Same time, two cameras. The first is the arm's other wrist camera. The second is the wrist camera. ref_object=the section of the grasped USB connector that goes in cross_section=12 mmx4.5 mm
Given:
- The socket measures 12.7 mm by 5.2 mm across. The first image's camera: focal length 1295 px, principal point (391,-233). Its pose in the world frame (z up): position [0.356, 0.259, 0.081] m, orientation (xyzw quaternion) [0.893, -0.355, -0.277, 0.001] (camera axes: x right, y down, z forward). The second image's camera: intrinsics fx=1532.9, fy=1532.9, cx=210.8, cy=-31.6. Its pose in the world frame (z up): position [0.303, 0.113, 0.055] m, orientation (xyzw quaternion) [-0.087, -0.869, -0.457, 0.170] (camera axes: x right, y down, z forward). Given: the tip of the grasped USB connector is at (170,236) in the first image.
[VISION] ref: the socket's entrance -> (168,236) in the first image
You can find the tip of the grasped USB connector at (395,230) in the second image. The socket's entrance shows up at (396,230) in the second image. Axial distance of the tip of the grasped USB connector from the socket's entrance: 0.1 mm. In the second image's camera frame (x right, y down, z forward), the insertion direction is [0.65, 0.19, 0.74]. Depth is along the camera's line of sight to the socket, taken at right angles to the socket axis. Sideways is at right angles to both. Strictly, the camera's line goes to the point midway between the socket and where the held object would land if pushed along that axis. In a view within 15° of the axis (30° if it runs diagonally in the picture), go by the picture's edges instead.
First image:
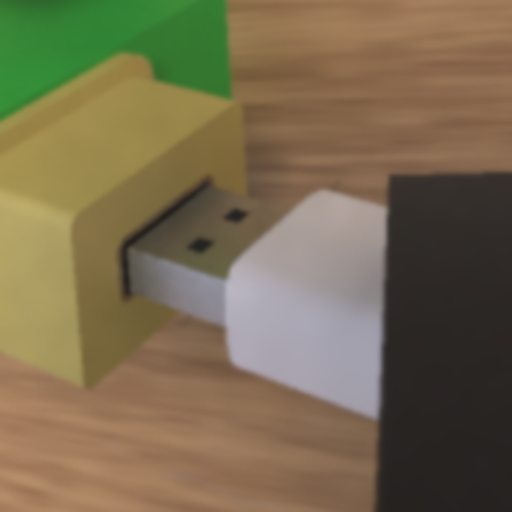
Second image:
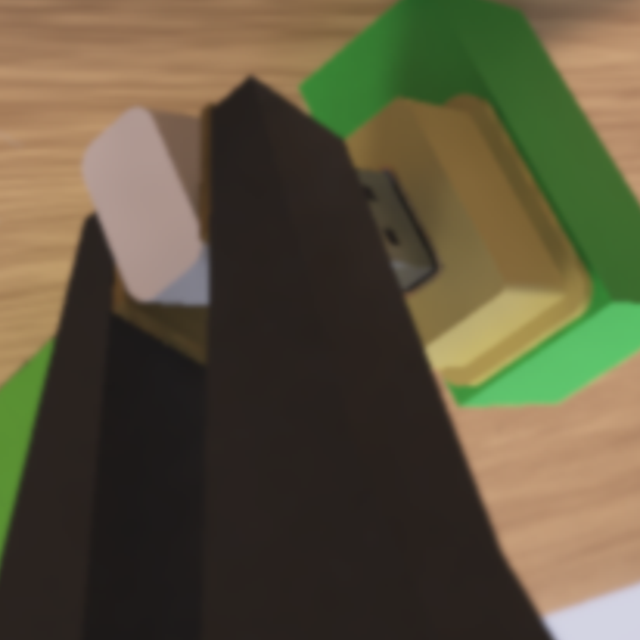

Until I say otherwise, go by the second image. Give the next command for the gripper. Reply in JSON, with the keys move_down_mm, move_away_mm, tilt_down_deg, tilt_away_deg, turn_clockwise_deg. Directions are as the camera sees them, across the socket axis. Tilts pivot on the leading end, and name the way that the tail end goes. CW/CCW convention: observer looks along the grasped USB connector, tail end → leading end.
{"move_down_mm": 0.0, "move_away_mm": 0.0, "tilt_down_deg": 0, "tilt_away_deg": 0, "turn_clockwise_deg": 0}
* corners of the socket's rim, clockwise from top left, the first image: (120,245), (209,178), (212,227), (124,298)
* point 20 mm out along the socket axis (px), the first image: (354,297)
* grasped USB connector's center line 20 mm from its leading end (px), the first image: (356,298)
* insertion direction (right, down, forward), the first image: [-0.87, -0.08, 0.49]
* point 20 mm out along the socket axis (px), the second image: (280,217)
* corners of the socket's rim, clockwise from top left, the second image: (354,193), (387,166), (441,269), (405,295)
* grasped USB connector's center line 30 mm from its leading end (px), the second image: (212,210)
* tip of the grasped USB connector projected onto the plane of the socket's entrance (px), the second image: (396,230)
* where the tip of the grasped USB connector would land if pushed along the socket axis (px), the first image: (168,236)
